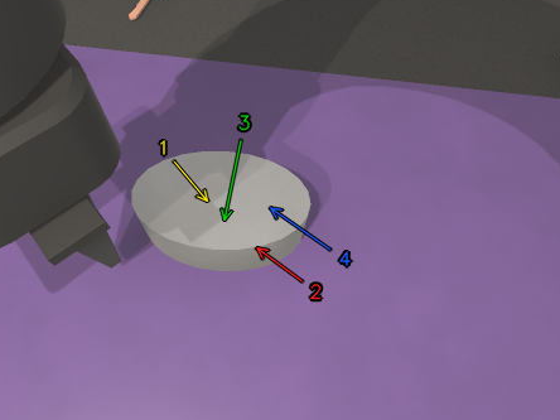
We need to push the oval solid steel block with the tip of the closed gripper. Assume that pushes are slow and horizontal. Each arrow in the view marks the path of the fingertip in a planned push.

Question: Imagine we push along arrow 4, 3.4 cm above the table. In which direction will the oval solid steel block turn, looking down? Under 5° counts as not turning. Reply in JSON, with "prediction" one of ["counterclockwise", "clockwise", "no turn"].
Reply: {"prediction": "counterclockwise"}
